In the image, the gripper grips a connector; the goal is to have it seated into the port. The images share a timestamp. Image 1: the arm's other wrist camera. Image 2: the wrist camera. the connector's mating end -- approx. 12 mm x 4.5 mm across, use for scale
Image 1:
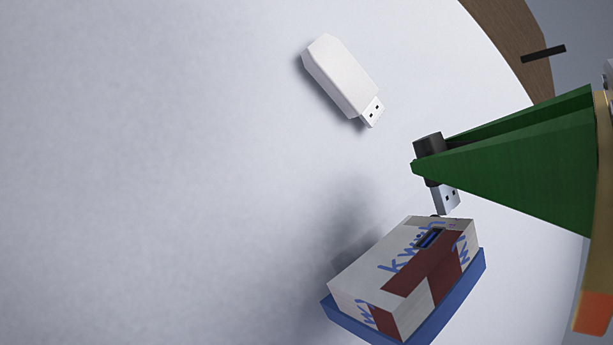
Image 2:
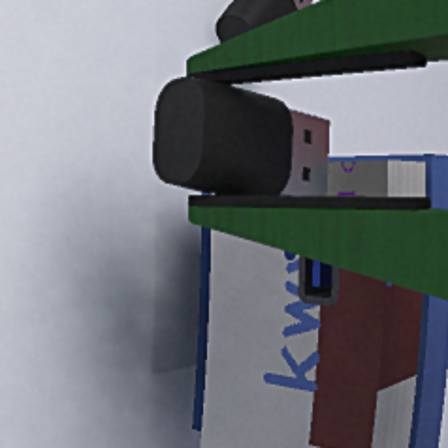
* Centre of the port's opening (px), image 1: (429, 237)
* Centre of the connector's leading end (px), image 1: (449, 209)
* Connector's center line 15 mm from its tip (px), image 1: (439, 173)
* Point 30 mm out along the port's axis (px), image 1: (406, 164)
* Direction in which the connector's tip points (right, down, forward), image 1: [0.36, 0.93, 0.03]
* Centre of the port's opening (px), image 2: (319, 255)
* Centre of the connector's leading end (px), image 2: (317, 161)
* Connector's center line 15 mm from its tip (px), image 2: (254, 146)
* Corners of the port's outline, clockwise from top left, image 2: (306, 213), (334, 214), (331, 298), (304, 295)
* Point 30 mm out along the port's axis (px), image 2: (200, 269)
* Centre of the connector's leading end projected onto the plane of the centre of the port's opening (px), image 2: (330, 161)
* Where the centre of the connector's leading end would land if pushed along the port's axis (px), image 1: (452, 217)
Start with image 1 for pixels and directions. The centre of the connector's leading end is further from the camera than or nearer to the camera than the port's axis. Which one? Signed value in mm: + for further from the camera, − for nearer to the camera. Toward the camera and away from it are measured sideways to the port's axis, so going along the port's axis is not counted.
9.7
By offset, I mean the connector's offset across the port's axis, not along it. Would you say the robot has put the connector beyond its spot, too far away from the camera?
Yes
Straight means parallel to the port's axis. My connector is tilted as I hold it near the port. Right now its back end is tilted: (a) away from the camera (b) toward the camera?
a
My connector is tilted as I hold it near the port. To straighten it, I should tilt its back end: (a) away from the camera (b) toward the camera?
b
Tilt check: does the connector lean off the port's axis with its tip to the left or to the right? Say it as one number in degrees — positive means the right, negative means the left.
0
